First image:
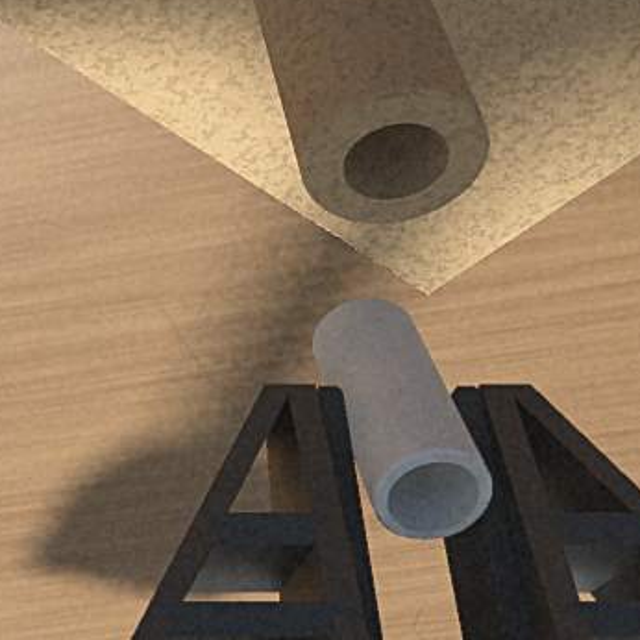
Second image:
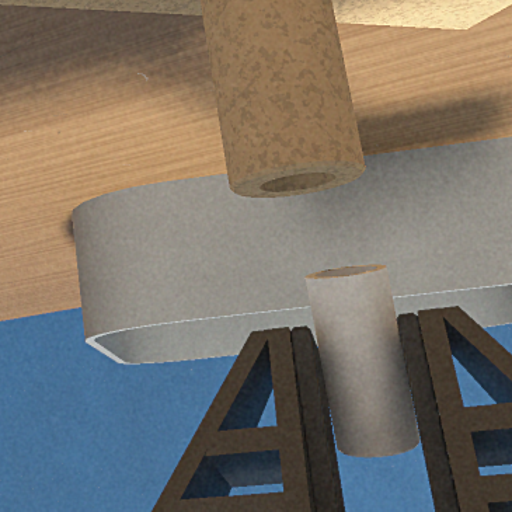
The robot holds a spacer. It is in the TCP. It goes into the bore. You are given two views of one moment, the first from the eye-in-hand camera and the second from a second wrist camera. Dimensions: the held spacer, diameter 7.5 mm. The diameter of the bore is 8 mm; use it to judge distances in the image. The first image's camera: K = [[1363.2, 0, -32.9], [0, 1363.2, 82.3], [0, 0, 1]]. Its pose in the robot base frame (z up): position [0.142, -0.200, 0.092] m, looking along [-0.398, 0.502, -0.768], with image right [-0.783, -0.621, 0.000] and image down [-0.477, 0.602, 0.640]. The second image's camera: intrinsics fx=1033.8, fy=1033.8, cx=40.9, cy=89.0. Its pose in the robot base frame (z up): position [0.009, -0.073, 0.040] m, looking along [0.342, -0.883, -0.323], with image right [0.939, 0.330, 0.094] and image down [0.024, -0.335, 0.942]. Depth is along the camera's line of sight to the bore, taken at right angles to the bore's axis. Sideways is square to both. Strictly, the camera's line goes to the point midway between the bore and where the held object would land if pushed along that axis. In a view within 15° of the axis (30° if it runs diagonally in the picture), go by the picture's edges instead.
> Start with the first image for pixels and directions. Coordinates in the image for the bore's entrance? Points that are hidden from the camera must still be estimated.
[395, 162]
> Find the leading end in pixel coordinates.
[363, 339]
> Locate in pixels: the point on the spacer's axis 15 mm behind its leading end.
[427, 483]
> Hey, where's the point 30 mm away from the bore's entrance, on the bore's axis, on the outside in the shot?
[518, 509]
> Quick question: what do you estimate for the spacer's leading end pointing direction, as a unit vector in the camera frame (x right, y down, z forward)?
[-0.01, -0.44, 0.90]
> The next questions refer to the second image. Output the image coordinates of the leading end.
[345, 271]
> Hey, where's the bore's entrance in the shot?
[297, 182]
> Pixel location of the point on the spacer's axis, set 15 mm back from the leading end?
[375, 432]
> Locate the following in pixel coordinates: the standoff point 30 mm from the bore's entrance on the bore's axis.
[351, 484]
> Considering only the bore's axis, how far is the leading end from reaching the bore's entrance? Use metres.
0.0108 m
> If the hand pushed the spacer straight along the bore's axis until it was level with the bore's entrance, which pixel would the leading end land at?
[324, 161]
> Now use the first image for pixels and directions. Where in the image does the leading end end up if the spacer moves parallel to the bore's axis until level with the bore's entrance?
[333, 233]
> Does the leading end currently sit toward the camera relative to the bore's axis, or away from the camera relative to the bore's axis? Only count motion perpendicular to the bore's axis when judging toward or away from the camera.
Away
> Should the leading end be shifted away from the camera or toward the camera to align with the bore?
Toward
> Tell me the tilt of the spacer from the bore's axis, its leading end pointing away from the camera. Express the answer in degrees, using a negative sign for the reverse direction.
+13
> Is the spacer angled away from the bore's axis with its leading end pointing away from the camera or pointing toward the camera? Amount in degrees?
Away, 13 deg
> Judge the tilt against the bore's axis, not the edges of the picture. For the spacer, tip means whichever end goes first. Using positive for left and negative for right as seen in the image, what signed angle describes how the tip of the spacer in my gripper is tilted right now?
6°
